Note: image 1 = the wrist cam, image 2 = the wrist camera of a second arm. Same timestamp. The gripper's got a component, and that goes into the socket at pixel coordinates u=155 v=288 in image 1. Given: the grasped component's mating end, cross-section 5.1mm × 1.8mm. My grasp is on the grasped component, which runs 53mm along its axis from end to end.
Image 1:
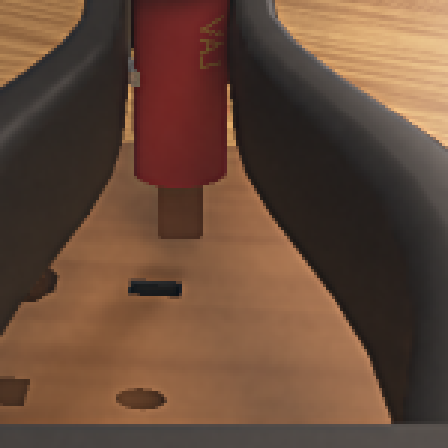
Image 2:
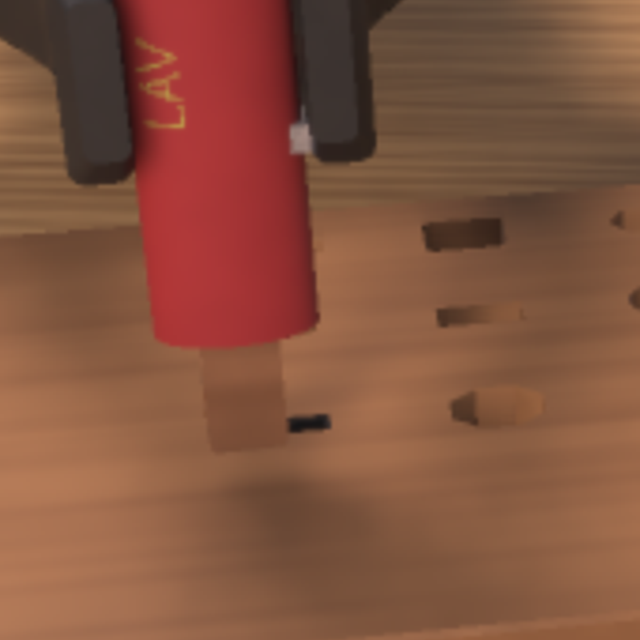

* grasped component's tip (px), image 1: (180, 235)
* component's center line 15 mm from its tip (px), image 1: (180, 122)
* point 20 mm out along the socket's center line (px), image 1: (155, 133)
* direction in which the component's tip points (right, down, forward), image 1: [0.00, 0.93, 0.36]
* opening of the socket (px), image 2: (286, 425)
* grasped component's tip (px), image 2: (249, 444)
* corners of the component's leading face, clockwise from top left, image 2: (213, 443), (282, 435), (285, 445), (215, 453)
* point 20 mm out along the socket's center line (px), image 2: (256, 146)
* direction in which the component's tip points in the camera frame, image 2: [0.01, 0.88, 0.47]
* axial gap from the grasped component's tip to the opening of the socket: 2.1 mm
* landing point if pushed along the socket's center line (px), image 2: (252, 473)
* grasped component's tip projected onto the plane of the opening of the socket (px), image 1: (180, 250)
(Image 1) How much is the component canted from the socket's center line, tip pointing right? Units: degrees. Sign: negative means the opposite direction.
1
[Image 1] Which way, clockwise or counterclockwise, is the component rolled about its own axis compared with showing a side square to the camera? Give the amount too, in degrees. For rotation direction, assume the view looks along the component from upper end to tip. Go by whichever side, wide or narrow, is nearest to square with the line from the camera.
1° counterclockwise
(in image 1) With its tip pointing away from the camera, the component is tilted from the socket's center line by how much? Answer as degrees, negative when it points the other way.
-1
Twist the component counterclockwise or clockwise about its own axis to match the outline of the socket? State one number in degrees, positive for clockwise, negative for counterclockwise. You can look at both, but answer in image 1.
5
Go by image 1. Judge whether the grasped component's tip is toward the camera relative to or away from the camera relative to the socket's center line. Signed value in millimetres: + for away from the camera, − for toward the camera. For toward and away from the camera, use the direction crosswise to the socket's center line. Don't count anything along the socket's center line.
6.8
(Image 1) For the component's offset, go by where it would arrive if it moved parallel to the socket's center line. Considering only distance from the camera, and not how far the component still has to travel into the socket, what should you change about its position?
Move it closer to the camera
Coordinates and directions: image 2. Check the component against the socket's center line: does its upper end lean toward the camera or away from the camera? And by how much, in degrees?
1° toward
